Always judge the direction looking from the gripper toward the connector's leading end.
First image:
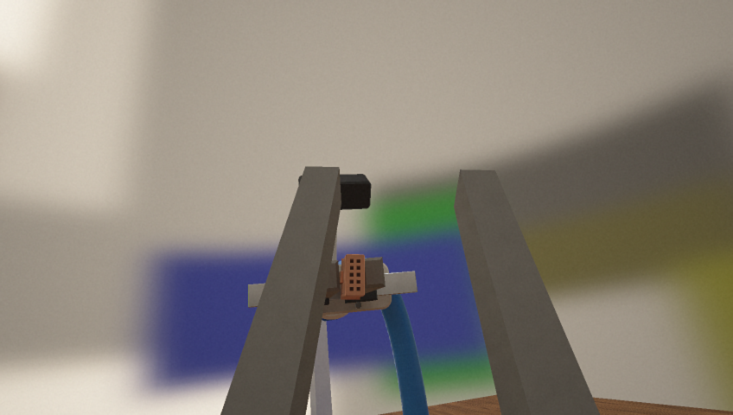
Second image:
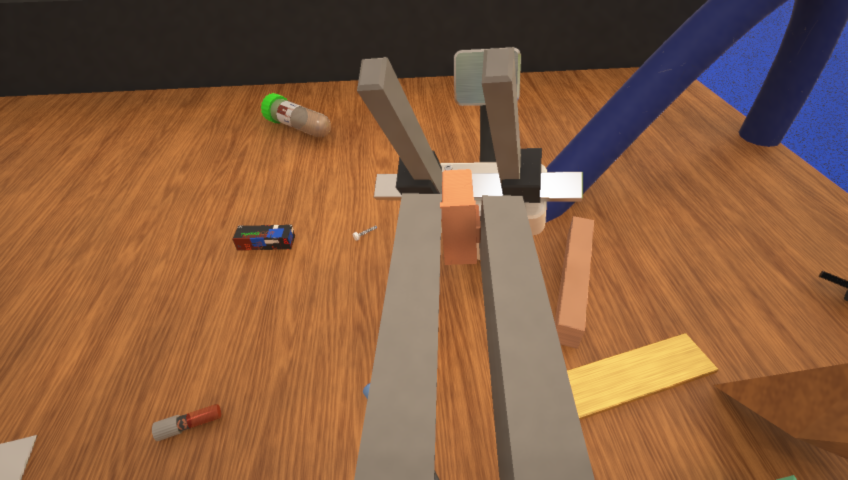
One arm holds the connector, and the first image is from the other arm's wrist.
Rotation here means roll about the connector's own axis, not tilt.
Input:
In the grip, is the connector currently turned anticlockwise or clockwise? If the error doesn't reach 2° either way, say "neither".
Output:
Anticlockwise
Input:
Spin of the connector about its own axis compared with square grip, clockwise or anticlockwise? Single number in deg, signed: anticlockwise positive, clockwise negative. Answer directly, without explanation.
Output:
5
